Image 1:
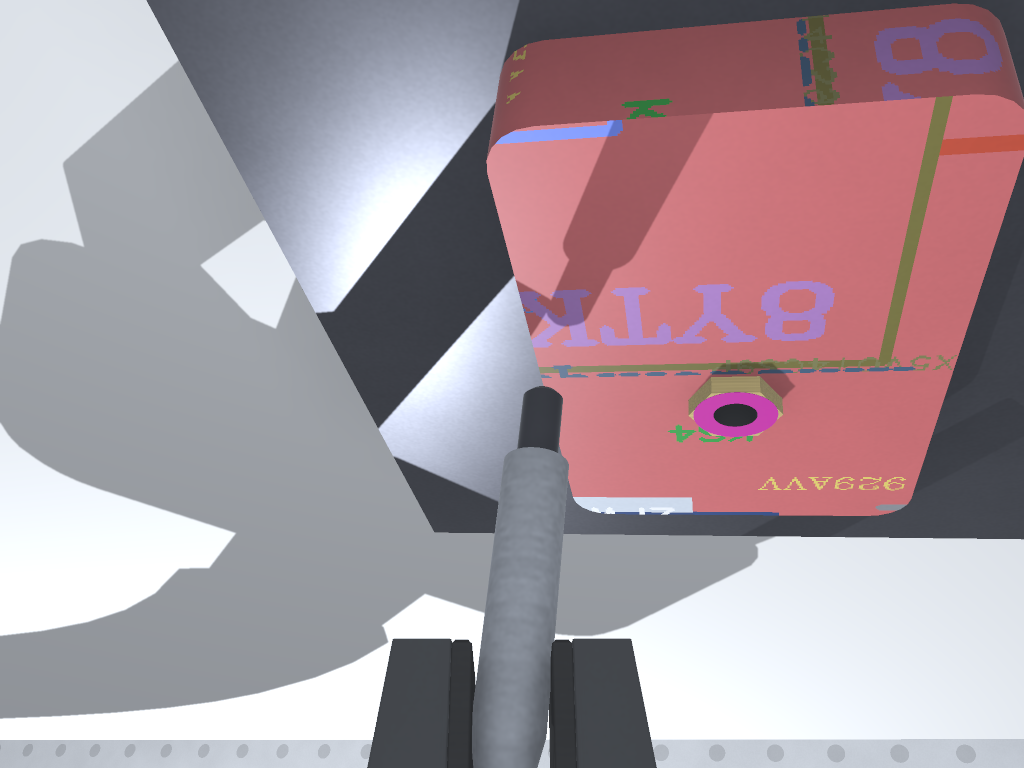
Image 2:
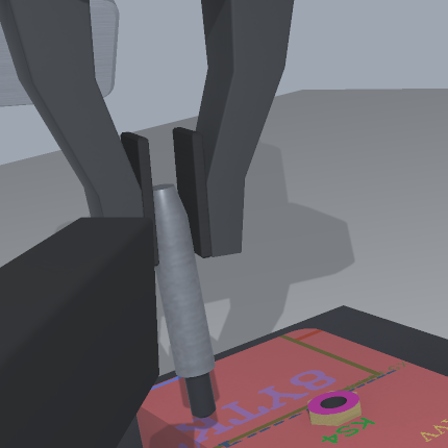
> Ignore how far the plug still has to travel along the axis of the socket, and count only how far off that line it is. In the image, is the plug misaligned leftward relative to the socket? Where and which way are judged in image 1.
Yes
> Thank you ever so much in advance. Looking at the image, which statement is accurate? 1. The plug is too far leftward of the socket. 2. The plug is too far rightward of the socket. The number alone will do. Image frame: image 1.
1
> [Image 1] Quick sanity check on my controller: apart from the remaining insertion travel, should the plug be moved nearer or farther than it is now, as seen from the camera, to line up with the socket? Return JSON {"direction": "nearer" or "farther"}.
{"direction": "farther"}
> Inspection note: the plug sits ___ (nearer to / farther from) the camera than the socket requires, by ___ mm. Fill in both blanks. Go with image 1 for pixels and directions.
Nearer to, 10.4 mm
